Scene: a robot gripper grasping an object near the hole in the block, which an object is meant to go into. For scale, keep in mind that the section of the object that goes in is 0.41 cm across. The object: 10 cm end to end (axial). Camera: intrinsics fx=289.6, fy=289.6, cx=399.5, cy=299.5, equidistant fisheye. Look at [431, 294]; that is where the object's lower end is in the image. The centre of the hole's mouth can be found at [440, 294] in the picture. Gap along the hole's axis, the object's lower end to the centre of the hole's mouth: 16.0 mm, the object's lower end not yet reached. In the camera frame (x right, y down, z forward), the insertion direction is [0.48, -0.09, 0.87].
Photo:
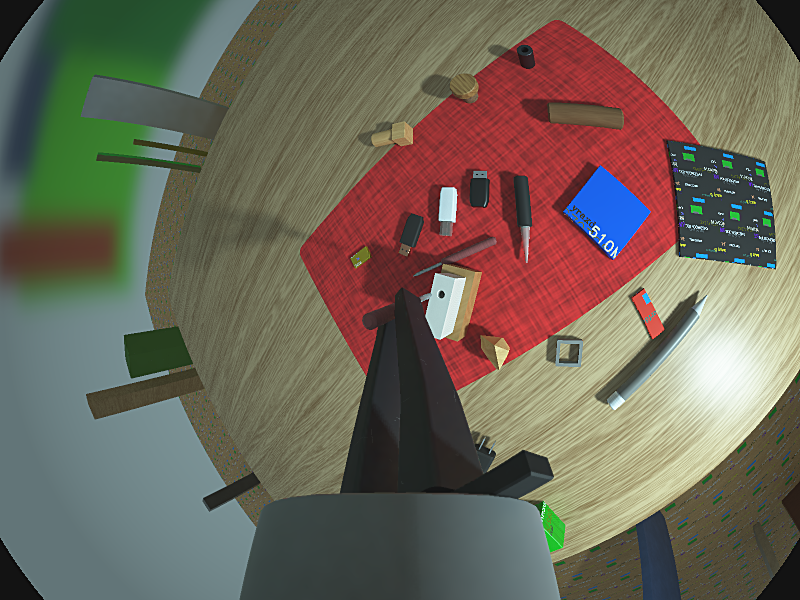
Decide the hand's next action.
Tilt the object's back end 4° up in the image and 3° away from the camera, pivoting on its tip. Move the object 1.6 mm down in the image and 1.2 mm towards the camera. Then slide it straight in.

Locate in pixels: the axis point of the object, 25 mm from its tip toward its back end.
[421, 299]

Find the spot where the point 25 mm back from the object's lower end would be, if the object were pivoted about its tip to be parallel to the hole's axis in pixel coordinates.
[418, 296]

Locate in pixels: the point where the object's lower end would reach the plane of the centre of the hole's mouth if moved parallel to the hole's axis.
[439, 292]
